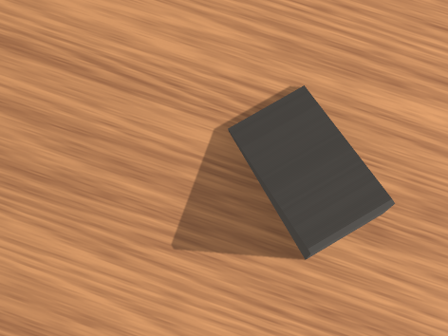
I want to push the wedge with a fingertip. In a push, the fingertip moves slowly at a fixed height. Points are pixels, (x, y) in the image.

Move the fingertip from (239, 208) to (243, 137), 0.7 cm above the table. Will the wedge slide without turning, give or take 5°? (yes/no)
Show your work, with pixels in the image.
In the image, it goes mostly up.
The center of mass is at (317, 184).
The push's line passes left of the center of mass.
Pushing up, left of the center of mass, turns it clockwise.
Answer: no
